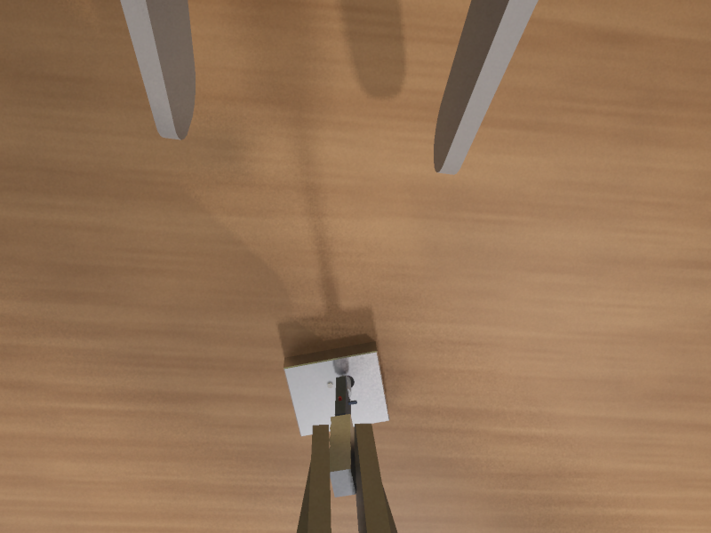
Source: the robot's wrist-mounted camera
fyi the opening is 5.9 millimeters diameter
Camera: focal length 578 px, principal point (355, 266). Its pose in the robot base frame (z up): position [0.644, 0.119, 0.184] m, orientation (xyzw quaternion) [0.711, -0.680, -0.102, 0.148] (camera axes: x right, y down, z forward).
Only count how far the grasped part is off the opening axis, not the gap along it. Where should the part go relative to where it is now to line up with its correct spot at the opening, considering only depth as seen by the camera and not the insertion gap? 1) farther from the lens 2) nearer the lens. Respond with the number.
1

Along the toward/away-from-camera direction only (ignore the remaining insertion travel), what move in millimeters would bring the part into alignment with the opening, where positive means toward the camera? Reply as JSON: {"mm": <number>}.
{"mm": -1.6}

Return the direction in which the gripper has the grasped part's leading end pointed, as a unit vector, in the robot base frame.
[0.00, -0.04, -1.00]

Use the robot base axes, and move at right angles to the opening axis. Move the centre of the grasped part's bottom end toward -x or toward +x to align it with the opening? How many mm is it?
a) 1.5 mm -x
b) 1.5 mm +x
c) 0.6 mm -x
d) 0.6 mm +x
a

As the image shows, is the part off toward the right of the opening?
No

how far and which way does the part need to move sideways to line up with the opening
0.9 mm right

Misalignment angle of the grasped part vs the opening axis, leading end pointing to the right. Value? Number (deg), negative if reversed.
+2

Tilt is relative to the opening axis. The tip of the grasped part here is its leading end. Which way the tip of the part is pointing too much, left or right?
It points too much to the right.

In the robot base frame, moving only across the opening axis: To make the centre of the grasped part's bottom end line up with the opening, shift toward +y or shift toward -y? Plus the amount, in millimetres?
-y, 1.0 mm

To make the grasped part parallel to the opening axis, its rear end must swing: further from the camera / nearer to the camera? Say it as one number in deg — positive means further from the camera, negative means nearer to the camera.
0

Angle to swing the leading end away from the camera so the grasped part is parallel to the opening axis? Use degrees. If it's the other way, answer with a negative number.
0

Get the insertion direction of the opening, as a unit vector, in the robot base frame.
[0.00, 0.00, -1.00]

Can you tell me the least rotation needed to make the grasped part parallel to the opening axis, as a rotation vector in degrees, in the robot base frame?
[2, 0, 0]
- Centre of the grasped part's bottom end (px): (343, 381)
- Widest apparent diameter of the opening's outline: 17 px
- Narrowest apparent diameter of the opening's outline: 14 px
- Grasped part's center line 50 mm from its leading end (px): (342, 481)
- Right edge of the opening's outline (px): (354, 381)
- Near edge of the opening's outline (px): (345, 375)
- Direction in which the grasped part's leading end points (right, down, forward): [-0.01, -0.34, 0.94]
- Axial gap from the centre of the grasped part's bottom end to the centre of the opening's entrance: 1.9 mm
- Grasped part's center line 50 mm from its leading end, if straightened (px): (350, 481)
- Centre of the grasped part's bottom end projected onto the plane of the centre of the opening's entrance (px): (343, 378)
